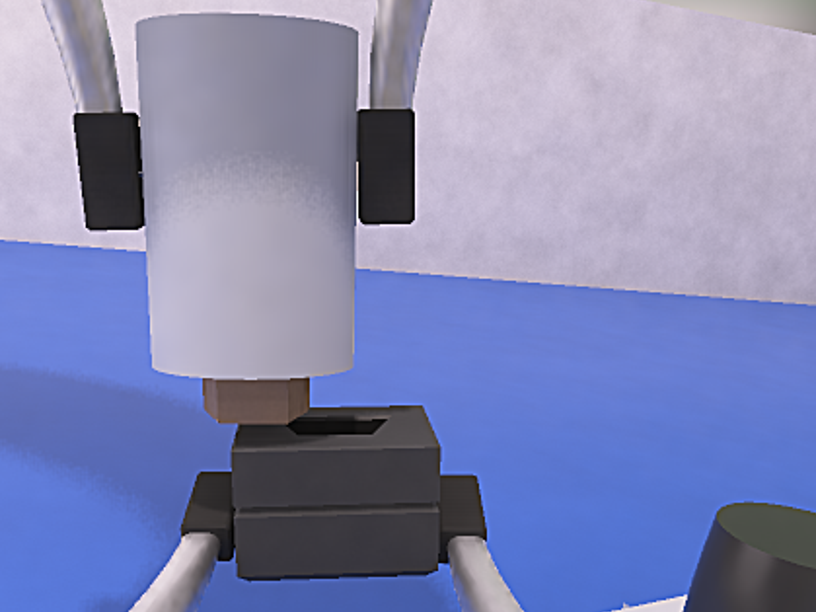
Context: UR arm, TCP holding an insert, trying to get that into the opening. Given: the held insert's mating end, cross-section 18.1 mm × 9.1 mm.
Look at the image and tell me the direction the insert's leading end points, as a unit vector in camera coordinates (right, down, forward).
[-0.02, 0.97, 0.24]
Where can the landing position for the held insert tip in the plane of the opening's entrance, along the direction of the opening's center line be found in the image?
[255, 433]
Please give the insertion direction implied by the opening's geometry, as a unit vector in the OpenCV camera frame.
[0.00, 0.96, 0.29]
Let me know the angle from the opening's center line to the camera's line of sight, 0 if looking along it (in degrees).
73°
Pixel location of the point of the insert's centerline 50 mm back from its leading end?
[249, 100]
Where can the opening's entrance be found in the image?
[334, 425]
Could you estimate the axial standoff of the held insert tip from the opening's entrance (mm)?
2.8 mm
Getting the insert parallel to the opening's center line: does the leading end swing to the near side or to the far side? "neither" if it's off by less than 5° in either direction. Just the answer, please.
neither
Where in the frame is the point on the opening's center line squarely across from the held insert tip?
[334, 409]
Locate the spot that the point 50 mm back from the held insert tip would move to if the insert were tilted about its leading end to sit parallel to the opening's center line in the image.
[241, 98]
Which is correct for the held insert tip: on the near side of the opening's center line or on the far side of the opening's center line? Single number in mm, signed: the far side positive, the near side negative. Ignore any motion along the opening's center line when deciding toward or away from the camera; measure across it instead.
-3.4
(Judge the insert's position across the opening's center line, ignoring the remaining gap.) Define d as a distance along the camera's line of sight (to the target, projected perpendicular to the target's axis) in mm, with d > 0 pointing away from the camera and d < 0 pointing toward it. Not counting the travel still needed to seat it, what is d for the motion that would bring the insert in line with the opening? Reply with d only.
3.4
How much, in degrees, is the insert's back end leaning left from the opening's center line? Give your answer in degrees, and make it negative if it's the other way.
-1
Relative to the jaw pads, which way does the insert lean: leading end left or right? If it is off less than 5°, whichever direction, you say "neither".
neither
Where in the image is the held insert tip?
[254, 417]
